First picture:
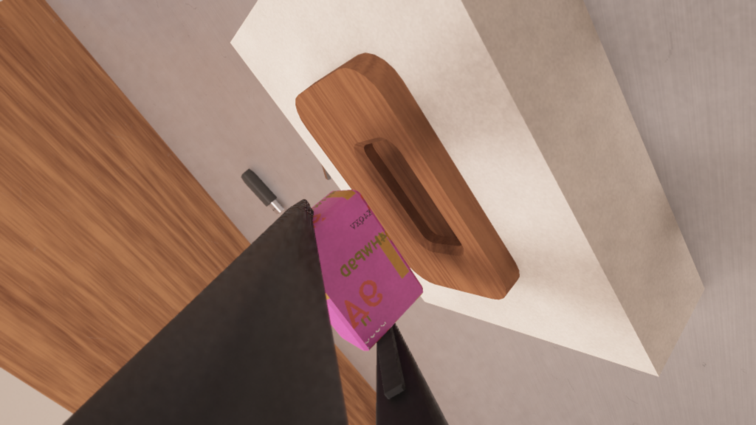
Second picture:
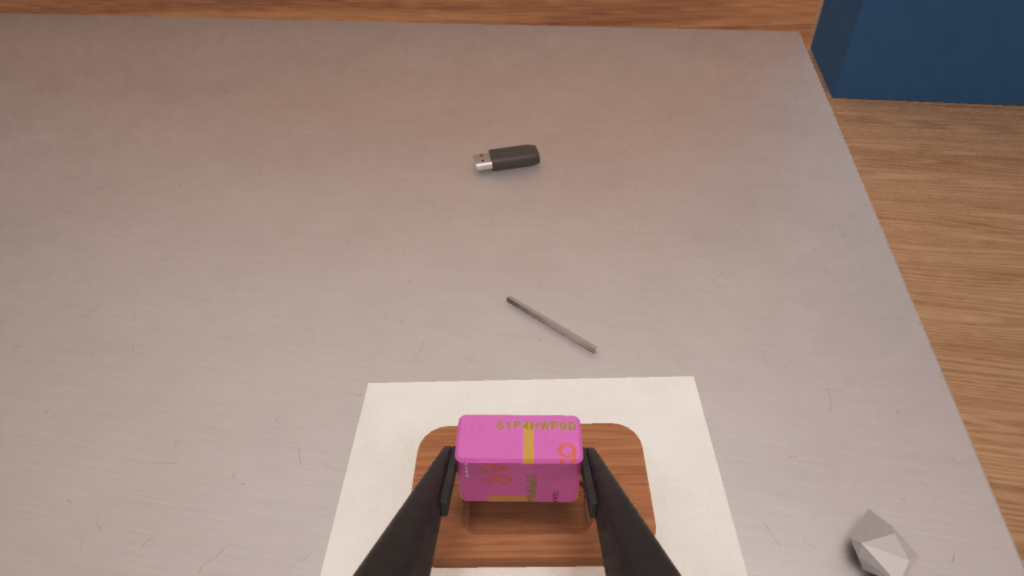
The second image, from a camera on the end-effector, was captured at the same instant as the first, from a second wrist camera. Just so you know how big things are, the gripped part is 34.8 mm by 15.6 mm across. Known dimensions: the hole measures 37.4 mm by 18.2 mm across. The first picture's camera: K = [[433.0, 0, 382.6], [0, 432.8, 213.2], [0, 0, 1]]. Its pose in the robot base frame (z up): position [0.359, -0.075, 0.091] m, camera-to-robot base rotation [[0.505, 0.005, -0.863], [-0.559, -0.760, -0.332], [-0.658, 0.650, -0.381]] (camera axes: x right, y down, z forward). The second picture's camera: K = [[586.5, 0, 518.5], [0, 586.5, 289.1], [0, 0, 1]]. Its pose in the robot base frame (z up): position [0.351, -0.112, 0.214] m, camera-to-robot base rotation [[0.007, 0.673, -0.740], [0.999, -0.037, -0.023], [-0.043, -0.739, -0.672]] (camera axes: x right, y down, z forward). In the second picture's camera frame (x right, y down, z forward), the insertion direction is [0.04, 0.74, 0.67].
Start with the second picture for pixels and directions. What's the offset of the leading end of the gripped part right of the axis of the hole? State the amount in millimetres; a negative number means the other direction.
-2.0
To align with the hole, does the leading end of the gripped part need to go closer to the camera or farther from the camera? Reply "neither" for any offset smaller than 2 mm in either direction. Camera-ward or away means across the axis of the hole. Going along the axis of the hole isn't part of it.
neither
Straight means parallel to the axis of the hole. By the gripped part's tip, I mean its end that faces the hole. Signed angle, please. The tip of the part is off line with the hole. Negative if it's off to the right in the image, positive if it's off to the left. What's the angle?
3°
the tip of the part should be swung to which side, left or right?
right
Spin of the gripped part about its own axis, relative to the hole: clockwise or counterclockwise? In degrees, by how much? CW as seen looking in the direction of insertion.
0 degrees
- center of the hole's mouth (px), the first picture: [408, 200]
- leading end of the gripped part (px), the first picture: [379, 240]
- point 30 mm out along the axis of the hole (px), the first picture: [333, 275]
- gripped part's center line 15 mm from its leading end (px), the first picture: [339, 277]
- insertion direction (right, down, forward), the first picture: [0.66, -0.65, 0.38]
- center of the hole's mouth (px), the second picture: [526, 500]
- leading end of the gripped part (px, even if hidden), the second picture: [518, 478]
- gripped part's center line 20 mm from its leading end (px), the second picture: [519, 441]
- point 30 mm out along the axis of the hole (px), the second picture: [523, 448]
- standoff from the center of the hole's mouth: 14.5 mm
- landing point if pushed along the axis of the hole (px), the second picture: [520, 502]
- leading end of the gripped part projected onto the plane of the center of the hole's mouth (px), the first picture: [413, 205]
